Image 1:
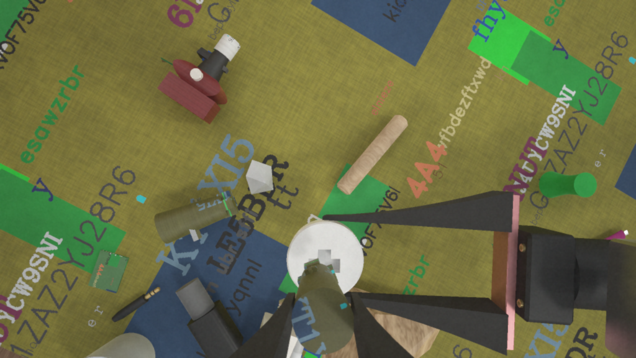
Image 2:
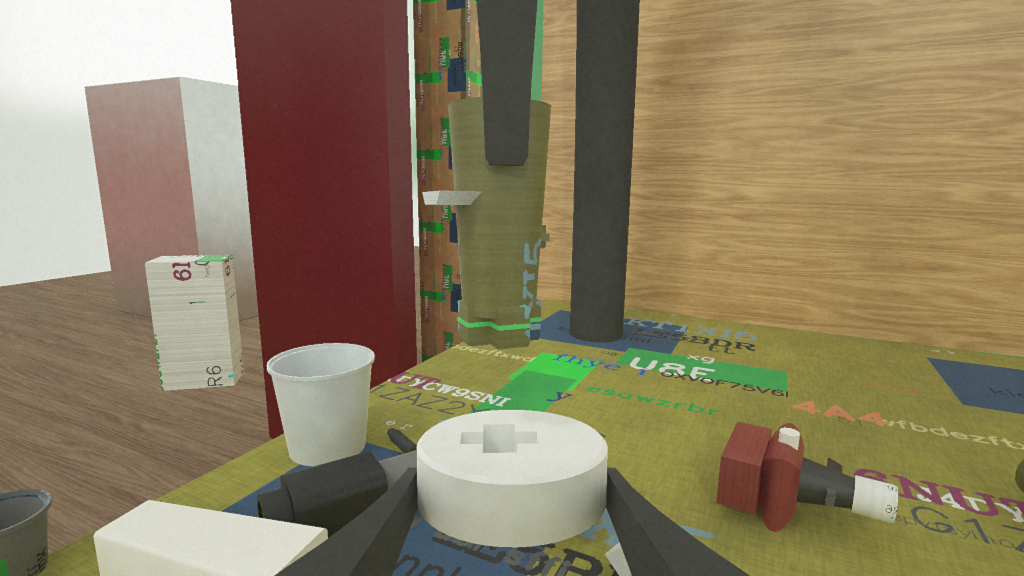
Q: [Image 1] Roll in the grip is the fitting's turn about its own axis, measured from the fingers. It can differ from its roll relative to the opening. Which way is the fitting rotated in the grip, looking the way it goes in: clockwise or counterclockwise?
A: counterclockwise
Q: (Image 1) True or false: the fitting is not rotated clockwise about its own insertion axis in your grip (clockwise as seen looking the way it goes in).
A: True
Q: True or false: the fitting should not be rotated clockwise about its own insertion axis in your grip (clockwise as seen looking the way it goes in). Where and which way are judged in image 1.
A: False
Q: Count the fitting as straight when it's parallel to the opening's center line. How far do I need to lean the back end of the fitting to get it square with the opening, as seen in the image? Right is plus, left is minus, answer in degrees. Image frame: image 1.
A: -3.3°
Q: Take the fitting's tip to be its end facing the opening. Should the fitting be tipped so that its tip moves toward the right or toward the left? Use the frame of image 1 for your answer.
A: Its tip should move toward the right.
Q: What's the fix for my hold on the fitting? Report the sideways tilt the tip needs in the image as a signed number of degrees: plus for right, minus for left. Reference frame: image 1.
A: 3.3°
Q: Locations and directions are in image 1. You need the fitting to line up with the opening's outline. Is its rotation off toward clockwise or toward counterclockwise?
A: It's off toward counterclockwise.
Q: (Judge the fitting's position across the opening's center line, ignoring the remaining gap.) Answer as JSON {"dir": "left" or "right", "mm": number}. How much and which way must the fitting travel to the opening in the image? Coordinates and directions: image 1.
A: {"dir": "right", "mm": 4.0}
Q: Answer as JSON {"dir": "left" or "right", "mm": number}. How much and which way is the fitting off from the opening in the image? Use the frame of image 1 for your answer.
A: {"dir": "left", "mm": 4.0}
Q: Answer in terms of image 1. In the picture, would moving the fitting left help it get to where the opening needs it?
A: No
